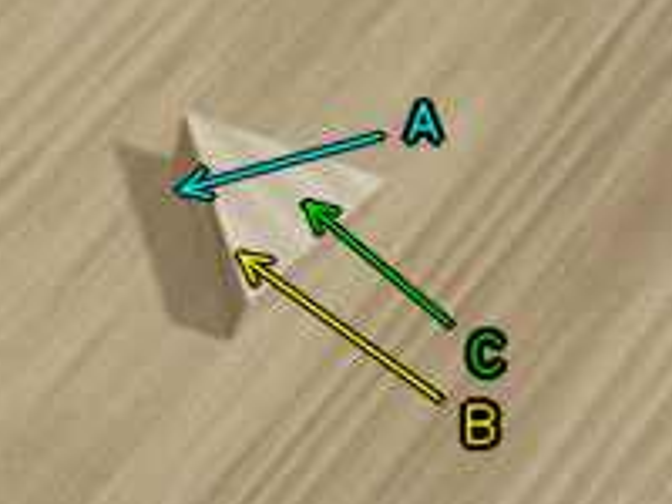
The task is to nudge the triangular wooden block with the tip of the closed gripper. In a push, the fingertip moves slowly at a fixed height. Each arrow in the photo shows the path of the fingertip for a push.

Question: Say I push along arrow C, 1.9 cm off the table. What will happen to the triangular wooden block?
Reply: It slides, and turns counterclockwise by about 25° (seen from above).
